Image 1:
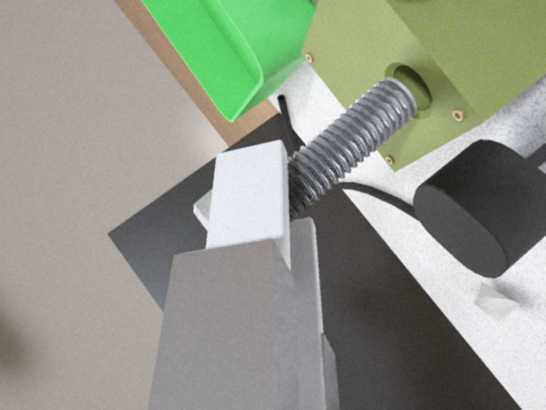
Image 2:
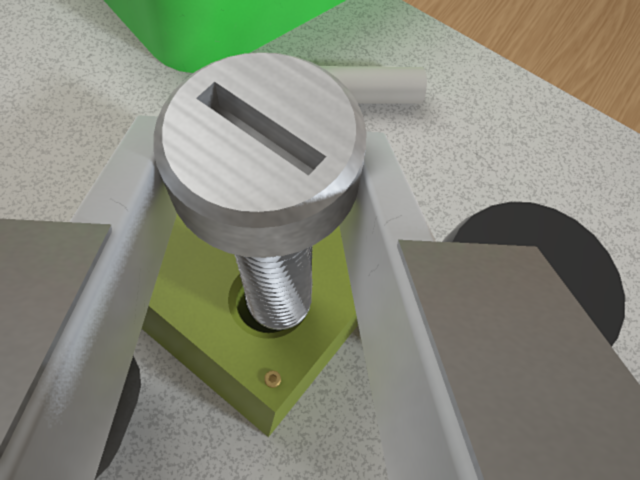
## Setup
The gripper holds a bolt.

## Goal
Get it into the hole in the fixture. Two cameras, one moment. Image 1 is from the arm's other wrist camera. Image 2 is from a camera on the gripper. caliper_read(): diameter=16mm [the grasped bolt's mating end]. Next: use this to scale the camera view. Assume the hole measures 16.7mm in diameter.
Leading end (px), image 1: (399, 96)
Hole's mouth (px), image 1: (407, 91)
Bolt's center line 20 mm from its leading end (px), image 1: (351, 137)
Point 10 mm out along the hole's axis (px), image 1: (384, 109)
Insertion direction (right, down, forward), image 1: [0.79, -0.59, 0.17]
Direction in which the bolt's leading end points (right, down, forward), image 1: [0.76, -0.65, 0.10]
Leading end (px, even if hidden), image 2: (279, 299)
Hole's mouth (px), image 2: (268, 299)
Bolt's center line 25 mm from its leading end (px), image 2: (275, 258)
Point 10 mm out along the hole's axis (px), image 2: (270, 285)
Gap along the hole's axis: 5 mm
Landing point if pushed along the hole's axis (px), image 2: (278, 306)
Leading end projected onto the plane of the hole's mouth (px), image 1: (411, 87)

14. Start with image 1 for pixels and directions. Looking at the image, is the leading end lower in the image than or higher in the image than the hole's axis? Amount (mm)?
0 mm

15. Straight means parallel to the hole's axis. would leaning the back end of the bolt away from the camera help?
no

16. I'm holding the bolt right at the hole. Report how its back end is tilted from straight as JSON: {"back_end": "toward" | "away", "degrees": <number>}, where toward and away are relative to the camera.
{"back_end": "away", "degrees": 4}

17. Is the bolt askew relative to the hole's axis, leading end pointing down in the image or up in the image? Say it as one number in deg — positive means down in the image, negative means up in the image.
-4

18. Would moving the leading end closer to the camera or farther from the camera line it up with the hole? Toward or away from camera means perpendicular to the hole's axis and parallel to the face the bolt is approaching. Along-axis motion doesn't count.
Farther

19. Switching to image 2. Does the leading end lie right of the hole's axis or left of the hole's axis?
Right

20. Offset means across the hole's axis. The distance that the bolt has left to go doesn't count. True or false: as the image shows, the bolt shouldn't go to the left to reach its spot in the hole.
False
